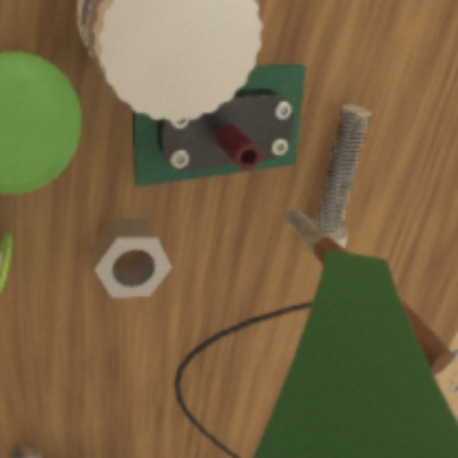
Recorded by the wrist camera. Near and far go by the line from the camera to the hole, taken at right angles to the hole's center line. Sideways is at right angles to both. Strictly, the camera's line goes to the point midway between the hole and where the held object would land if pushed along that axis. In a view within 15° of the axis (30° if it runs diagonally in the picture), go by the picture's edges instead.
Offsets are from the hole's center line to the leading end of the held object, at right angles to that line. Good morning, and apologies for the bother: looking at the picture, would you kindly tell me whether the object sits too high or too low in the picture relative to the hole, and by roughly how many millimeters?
Too low, by 3.0 mm
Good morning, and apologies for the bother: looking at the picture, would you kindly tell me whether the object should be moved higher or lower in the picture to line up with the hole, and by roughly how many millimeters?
Higher, by 3.0 mm
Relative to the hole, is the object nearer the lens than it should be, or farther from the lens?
Farther
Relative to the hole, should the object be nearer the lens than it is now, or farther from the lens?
Nearer
